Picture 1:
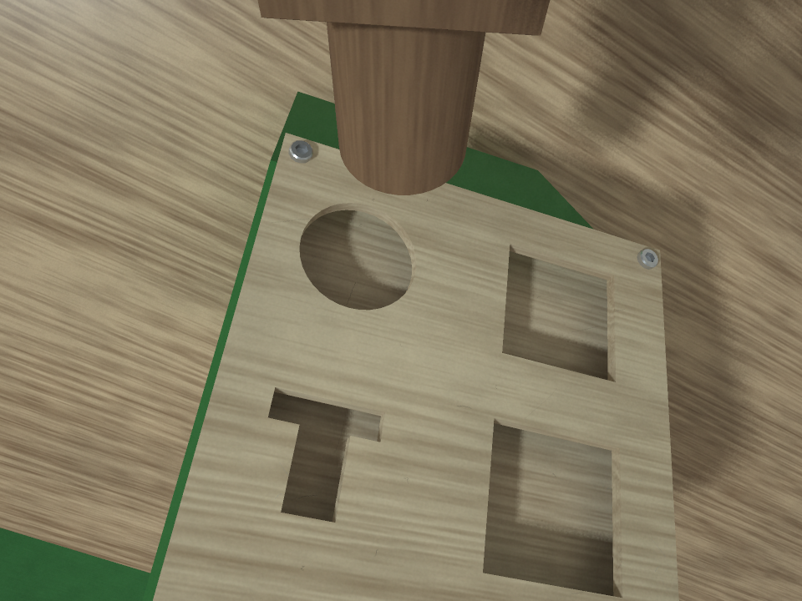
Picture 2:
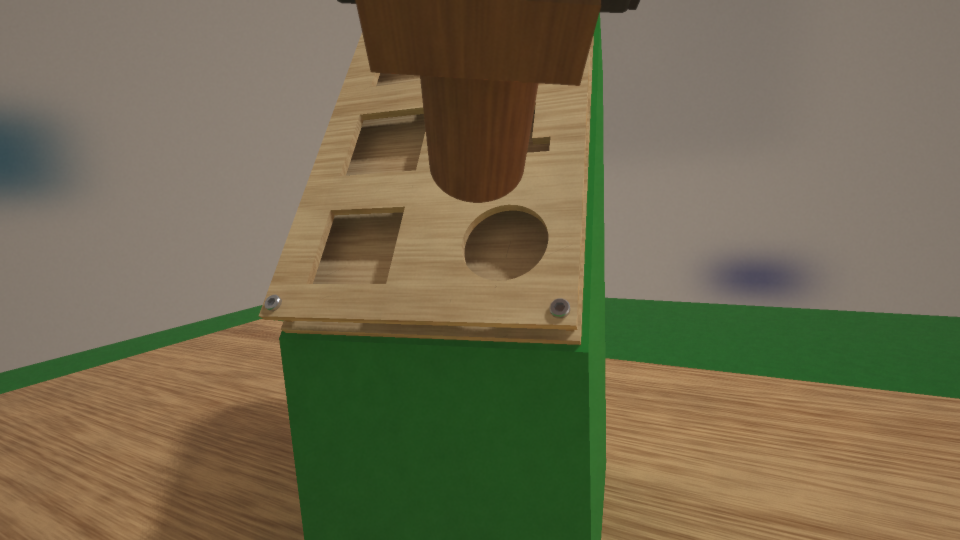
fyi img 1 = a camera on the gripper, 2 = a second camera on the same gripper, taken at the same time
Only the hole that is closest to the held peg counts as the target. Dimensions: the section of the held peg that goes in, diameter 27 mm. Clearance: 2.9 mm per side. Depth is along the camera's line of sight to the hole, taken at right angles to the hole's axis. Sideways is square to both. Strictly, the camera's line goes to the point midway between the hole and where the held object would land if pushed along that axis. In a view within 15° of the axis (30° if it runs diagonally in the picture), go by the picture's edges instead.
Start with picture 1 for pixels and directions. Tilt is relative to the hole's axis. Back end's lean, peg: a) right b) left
b
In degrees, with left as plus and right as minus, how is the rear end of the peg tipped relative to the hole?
+16°
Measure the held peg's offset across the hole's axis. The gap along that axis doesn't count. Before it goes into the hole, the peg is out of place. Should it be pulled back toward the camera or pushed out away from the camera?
Pulled back
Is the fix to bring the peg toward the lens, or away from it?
Toward the lens, 2 mm.
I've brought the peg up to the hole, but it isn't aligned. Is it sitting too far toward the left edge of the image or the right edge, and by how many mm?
The left edge, 2 mm
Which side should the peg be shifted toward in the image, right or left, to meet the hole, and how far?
Right, 2 mm
